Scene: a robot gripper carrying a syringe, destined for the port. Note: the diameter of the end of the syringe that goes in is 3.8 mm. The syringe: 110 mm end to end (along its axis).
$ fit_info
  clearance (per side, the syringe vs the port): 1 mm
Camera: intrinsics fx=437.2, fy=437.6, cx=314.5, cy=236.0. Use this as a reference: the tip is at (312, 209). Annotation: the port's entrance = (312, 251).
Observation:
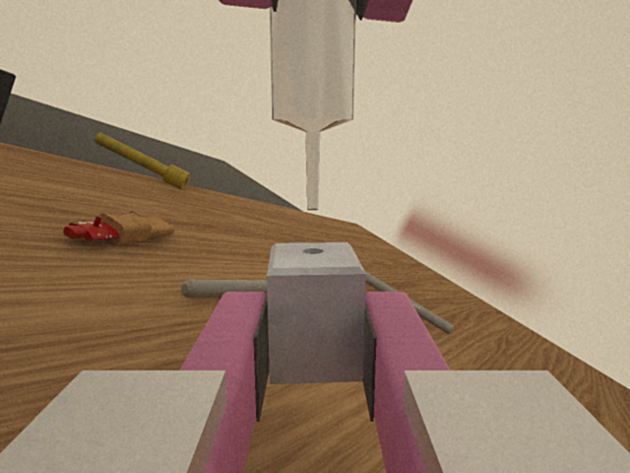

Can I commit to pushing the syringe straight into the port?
Yes. It's lined up and straight, so guide it straight in.

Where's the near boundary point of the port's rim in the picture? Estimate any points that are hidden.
(312, 254)

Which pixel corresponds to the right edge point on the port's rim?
(323, 251)

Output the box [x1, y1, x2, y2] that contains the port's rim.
[302, 248, 323, 254]

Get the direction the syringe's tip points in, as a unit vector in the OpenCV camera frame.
[0.00, 0.97, 0.23]

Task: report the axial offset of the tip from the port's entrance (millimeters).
11.5 mm

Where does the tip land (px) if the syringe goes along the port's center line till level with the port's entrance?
(312, 251)
